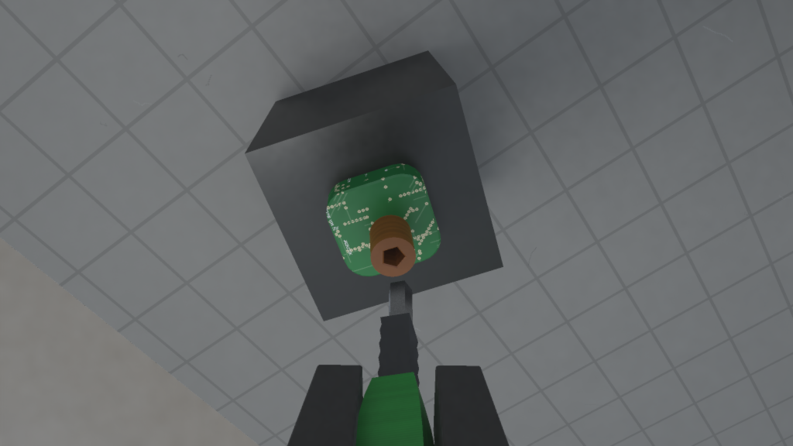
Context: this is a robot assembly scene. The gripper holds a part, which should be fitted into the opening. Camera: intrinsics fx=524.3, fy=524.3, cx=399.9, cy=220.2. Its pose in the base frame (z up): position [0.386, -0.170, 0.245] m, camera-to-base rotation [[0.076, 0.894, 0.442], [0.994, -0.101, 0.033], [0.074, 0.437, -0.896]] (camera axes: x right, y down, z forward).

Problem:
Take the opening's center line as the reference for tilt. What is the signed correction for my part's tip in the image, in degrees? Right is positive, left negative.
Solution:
-5°

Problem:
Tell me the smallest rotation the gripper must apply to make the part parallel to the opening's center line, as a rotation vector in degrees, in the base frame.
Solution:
[-5, -9, 0]

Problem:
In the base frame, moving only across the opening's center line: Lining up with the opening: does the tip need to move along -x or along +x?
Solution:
+x

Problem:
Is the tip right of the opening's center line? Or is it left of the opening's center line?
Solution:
right

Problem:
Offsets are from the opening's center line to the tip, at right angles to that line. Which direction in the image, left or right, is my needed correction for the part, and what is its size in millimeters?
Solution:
Left, 1 mm

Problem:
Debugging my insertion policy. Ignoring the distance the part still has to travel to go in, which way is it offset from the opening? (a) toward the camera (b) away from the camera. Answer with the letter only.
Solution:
a

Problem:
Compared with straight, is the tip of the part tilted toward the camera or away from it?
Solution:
The tip is tilted 9° toward the camera.

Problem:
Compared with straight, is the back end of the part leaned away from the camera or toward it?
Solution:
Away from the camera

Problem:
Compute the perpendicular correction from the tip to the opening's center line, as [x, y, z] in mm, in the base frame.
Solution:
[2.7, -0.7, 0.0]
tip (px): [399, 288]
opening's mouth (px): [393, 257]
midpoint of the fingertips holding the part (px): [398, 399]
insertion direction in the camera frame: [-0.07, -0.44, 0.90]
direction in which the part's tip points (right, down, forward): [0.00, -0.58, 0.81]
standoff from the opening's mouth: 22 mm
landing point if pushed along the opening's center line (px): [394, 249]
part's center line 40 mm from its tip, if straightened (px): [414, 395]
